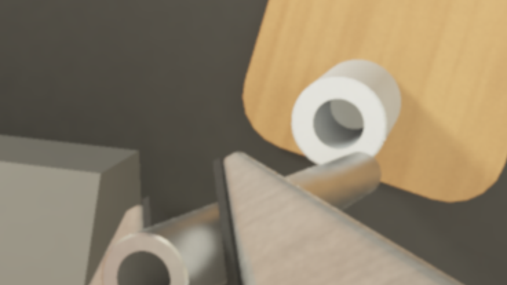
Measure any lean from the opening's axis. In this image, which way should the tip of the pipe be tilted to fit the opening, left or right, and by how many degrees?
Left, 2 degrees
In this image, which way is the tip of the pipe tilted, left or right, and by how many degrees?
Right, 2 degrees
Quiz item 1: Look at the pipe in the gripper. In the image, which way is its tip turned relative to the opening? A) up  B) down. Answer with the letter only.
B
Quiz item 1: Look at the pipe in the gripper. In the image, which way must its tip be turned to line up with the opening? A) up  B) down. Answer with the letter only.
A
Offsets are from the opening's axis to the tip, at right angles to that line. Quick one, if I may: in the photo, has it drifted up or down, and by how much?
Down, 6.7 mm
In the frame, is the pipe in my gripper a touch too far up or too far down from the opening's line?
down
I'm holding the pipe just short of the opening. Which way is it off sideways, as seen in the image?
Right.
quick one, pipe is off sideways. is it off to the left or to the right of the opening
to the right
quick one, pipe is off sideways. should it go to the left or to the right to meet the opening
to the left
